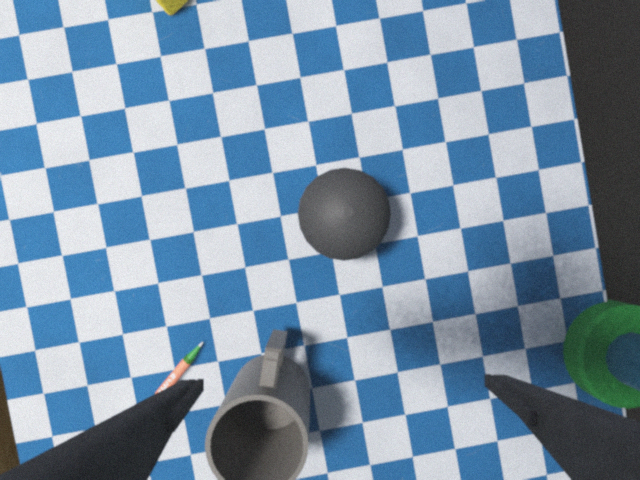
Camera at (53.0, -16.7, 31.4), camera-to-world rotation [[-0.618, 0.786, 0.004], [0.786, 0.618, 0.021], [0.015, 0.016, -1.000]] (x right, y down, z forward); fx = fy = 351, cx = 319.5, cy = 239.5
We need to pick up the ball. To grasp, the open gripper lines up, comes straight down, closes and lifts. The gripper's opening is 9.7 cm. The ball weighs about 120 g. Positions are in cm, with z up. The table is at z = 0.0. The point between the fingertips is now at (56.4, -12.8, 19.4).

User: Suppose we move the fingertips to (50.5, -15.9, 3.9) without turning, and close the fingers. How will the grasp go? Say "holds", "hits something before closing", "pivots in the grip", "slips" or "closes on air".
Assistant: holds

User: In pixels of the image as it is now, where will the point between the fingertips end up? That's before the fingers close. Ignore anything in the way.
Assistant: (343, 215)

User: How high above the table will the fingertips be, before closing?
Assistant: 3.9 cm

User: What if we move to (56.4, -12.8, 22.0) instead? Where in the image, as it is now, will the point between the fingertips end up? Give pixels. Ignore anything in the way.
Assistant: (353, 423)

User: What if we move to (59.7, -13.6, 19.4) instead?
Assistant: (266, 442)

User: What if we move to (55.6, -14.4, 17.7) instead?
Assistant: (320, 322)

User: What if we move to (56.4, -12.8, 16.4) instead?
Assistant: (338, 353)
